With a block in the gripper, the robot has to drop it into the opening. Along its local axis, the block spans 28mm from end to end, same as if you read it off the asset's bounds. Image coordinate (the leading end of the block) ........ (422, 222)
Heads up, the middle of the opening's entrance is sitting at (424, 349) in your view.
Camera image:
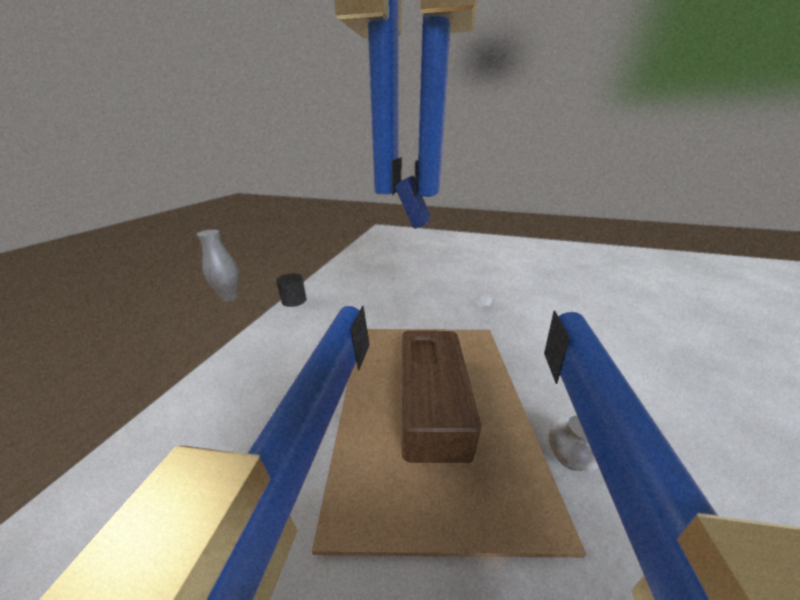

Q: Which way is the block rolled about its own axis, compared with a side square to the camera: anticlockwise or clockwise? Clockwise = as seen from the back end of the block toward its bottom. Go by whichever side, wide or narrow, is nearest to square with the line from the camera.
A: Clockwise
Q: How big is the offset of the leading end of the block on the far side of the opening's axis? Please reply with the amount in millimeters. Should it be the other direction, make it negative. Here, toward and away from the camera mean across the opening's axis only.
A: 36.3
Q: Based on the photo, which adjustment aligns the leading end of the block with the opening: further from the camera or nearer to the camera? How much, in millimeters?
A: Nearer, 36.3 mm
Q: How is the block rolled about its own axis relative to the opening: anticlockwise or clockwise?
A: Clockwise
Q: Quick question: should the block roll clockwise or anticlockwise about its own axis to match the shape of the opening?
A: Anticlockwise
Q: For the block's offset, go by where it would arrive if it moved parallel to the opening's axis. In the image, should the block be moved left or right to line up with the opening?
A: Right
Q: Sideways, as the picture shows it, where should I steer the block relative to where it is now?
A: Further right
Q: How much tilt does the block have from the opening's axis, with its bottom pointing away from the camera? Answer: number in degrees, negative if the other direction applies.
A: -3
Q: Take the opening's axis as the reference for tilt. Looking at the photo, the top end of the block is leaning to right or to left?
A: left
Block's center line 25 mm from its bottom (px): (405, 184)
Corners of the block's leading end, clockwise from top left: (419, 221), (430, 216), (426, 224), (414, 229)
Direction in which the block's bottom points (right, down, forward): [0.44, 0.81, 0.38]
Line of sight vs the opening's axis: 50°
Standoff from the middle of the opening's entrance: 72.3 mm
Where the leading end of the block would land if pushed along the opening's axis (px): (418, 317)
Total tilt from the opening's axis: 27°
